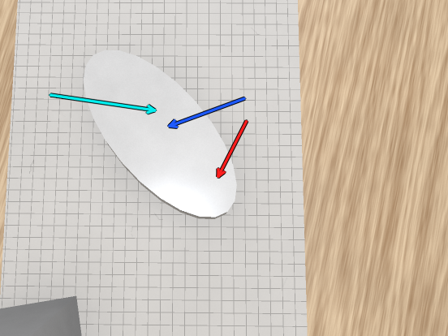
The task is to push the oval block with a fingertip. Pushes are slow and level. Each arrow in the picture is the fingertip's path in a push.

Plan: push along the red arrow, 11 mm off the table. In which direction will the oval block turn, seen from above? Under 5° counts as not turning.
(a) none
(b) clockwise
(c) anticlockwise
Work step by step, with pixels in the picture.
The push goes from (246, 121) to (218, 176).
In the picture, it goes mostly down.
The center of mass is at (159, 134).
The push's line passes right of the center of mass.
Pushing down, right of the center of mass, turns it clockwise.
Answer: b
